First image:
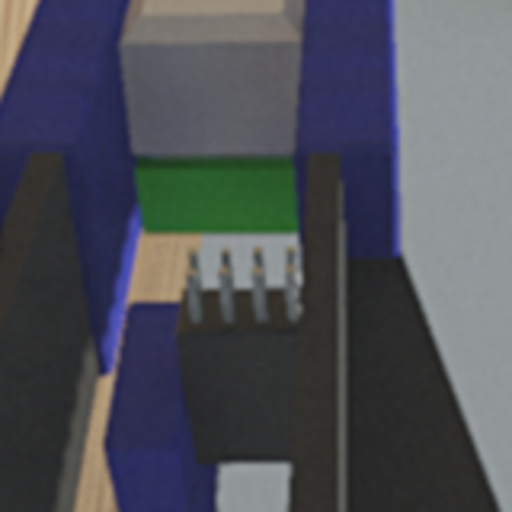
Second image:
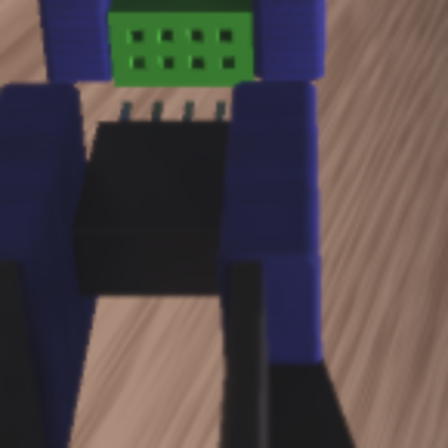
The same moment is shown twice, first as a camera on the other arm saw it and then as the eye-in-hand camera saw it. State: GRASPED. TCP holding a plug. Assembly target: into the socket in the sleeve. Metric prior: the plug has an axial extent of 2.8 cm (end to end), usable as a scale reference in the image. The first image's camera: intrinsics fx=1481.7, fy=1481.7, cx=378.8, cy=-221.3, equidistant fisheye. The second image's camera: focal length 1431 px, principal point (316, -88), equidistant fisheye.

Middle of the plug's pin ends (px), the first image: (240, 260)
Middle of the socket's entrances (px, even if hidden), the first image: (230, 205)
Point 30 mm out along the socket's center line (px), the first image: (250, 415)
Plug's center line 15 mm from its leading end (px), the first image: (253, 362)
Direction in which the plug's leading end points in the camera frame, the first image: [-0.04, -0.94, -0.35]
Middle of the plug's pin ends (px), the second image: (175, 119)
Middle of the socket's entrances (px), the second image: (181, 50)
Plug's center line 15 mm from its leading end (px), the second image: (164, 191)
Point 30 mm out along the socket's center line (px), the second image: (152, 188)
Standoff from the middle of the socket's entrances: 10.0 mm
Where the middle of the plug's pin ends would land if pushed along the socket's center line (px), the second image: (183, 77)
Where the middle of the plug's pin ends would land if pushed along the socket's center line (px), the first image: (233, 185)

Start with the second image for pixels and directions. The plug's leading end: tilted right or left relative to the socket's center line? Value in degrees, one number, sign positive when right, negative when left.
-1

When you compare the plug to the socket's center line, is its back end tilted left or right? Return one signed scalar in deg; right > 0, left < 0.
1

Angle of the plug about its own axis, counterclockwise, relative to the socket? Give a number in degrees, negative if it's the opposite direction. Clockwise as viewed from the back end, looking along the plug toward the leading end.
0

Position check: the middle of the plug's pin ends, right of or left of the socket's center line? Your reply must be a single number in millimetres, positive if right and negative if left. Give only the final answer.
0.9

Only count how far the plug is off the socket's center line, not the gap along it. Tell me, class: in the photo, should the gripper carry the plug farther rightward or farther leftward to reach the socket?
It should carry it farther leftward.

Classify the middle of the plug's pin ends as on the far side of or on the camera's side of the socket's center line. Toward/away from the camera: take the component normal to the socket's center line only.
Far side

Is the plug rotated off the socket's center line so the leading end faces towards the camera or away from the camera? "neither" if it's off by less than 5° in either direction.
neither

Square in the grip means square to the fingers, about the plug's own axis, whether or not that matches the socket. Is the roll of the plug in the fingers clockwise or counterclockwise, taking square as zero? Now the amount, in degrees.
0°

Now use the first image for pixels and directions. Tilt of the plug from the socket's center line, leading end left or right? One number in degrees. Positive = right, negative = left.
-1
